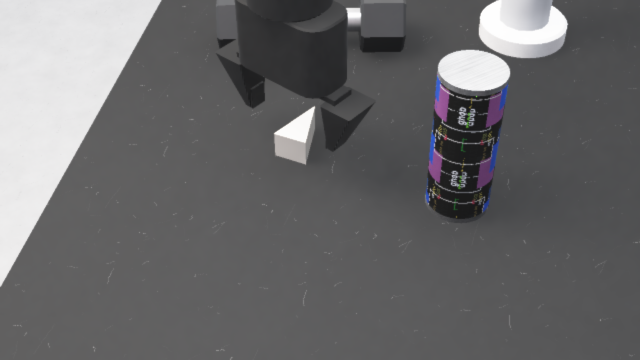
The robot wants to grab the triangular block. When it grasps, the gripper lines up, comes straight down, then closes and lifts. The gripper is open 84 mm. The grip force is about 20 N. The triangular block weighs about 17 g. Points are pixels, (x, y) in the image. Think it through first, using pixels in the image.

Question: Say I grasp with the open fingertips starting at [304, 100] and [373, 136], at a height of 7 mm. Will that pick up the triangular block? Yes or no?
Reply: Way in: clear.
Between the pads: nothing. They close 10 mm to the side of it.
Answer: No
